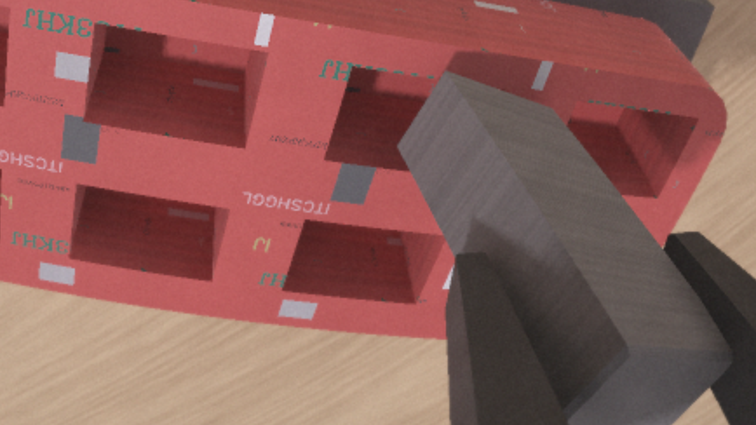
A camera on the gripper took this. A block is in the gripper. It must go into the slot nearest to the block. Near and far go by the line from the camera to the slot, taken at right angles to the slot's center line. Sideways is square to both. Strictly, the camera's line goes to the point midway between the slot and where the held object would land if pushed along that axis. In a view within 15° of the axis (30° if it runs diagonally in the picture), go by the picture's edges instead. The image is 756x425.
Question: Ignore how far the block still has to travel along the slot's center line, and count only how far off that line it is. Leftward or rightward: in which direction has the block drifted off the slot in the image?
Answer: Rightward
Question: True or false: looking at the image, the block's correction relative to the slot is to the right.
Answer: False
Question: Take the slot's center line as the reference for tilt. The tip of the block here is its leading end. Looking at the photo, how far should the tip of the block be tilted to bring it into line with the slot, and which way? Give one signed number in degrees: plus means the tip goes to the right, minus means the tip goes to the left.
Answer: 8°
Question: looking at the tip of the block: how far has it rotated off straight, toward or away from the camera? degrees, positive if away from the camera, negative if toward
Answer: -5°
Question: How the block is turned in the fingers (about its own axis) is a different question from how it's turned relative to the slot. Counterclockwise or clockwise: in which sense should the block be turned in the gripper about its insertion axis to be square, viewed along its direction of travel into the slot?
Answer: Counterclockwise
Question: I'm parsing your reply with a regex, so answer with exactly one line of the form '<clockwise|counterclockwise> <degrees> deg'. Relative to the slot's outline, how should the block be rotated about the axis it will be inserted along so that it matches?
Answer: counterclockwise 15 deg
